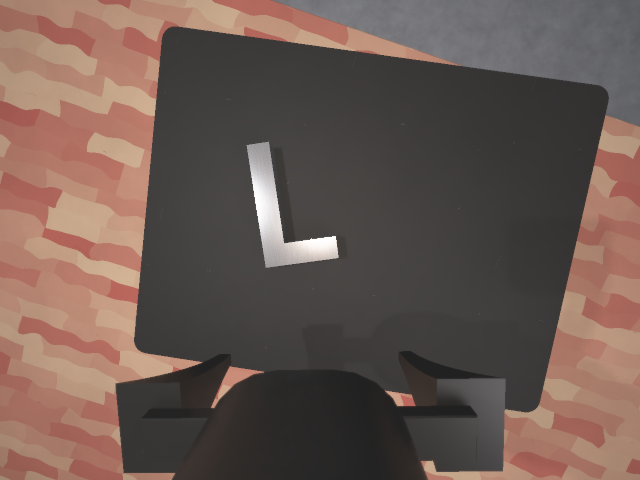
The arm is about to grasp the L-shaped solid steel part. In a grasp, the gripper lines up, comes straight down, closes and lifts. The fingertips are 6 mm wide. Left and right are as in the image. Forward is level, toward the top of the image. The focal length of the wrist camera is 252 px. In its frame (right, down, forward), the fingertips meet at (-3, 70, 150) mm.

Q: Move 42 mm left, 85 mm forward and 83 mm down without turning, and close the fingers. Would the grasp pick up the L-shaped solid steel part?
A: Yes

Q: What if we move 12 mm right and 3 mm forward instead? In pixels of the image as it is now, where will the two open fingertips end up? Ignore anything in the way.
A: (251, 353) and (420, 350)

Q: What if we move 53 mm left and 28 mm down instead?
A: (172, 336) and (311, 333)

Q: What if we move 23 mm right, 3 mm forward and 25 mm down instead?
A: (276, 335) and (421, 332)

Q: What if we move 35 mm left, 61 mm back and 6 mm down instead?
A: (182, 444) and (337, 443)

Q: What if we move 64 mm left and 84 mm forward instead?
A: (117, 218) and (289, 212)

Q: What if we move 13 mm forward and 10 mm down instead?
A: (236, 330) and (394, 327)

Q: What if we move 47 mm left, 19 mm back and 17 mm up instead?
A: (134, 407) and (317, 405)

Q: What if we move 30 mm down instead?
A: (246, 335) and (386, 333)
